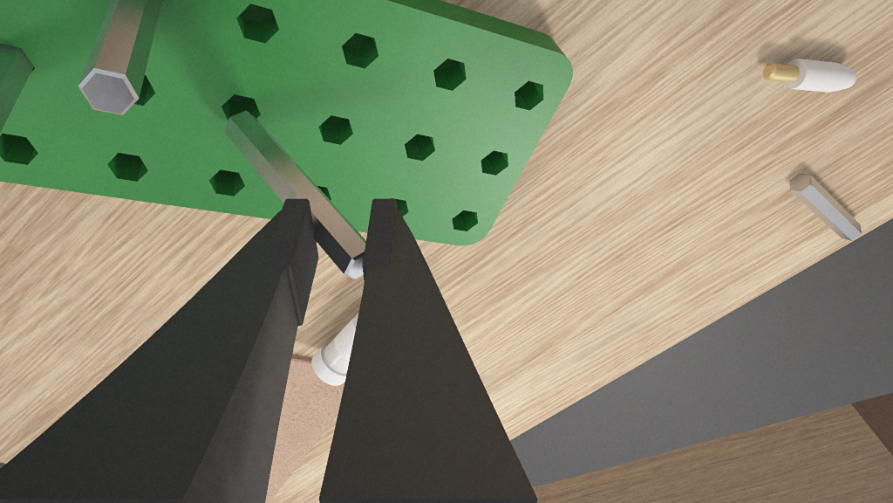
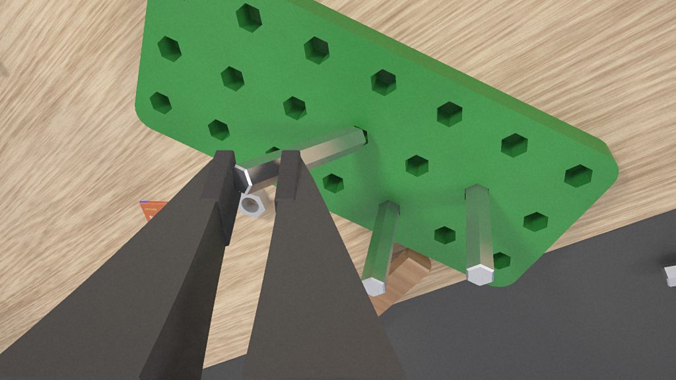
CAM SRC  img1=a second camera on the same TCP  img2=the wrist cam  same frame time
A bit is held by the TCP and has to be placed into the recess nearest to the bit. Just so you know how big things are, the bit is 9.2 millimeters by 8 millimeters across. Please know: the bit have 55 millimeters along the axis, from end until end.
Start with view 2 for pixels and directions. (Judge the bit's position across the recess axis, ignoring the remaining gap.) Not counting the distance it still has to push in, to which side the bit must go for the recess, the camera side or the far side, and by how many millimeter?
To the far side, 2.0 mm.
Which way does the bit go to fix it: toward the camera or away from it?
Away from the camera, 2.0 mm.
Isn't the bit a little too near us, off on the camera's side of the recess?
Yes
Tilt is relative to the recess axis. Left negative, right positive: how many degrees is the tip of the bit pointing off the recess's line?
29°
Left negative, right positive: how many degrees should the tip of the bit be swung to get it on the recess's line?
-29°
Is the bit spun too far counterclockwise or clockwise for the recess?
Counterclockwise
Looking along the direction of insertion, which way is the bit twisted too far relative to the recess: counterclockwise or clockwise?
counterclockwise
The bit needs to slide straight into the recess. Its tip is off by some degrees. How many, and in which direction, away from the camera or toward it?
2 degrees, away from the camera.
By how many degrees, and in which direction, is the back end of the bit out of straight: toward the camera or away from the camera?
2°, toward the camera
